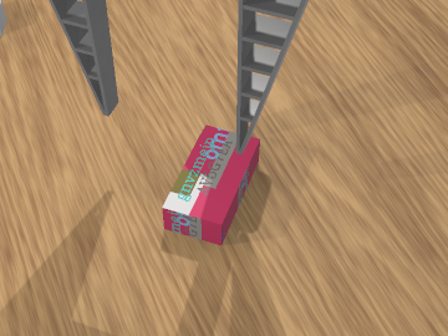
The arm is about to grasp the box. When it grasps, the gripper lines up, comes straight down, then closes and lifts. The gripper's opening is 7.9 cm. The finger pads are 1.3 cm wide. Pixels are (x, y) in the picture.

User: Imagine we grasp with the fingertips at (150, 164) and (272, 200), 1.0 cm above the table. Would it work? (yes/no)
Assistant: yes
